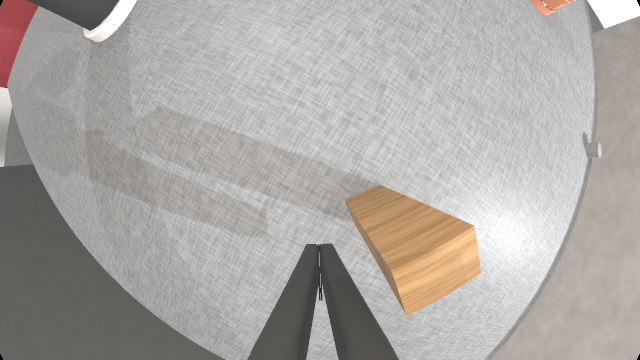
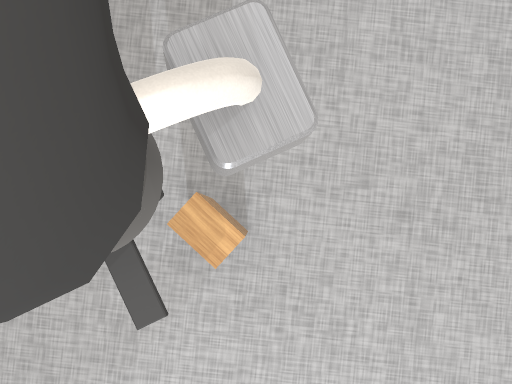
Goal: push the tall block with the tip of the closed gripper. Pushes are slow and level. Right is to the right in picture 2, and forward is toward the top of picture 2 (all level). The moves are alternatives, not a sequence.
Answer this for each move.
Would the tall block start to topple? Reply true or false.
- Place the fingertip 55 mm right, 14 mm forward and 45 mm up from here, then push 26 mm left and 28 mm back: true
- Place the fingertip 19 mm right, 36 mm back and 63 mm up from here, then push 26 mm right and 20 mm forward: true
